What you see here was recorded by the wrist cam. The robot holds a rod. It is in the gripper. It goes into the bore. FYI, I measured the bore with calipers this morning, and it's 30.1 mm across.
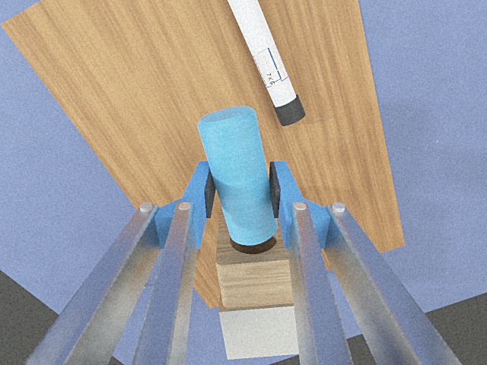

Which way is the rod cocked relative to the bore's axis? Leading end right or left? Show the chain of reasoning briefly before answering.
Leading end at (254, 230)
50 mm back along its center line: (234, 153)
If it were straight, that would be at (247, 151)
The difference has a component of 12.9 px left
At about 1.98 px/mm, that's 12.9 / 1.98 = 6.5 mm
Its tail end leans asin(6.5 / 50) = 7° that way, so its leading end points right
So: Right
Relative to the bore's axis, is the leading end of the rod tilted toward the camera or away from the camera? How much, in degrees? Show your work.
Leading end at (254, 230)
50 mm back along its center line: (234, 153)
If it were straight, that would be at (247, 151)
The difference has a component of 0.1 px toward the camera
At about 0.7 px/mm, that's 0.1 / 0.7 = 0.1 mm
Its tail end leans asin(0.1 / 50) = 0° that way
So: 0°
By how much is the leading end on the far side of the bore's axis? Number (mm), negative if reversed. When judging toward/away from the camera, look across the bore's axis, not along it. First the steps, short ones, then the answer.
Leading end at (254, 230), bore at (253, 237)
Gap along the axis ≈ 9.3 mm
Pushed straight in, it lands at (255, 243)
Its miss has a component of 6.2 px toward the camera
Scale that way ≈ 1.07 px/mm
Offset = 6.2 / 1.07 = 5.8 mm
So: -5.8
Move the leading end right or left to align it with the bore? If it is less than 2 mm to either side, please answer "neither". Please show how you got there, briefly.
Leading end at (254, 230), bore at (253, 237)
Gap along the axis ≈ 9.3 mm
Pushed straight in, it lands at (255, 243)
Its miss has a component of 1.0 px right
Scale that way ≈ 1.63 px/mm
Offset = 1.0 / 1.63 = 0.6 mm
So: neither
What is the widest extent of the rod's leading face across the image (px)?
41 px
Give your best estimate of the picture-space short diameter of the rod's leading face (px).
26 px
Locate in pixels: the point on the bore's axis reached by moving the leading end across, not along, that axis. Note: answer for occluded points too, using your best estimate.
(252, 225)
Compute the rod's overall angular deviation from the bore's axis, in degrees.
7°
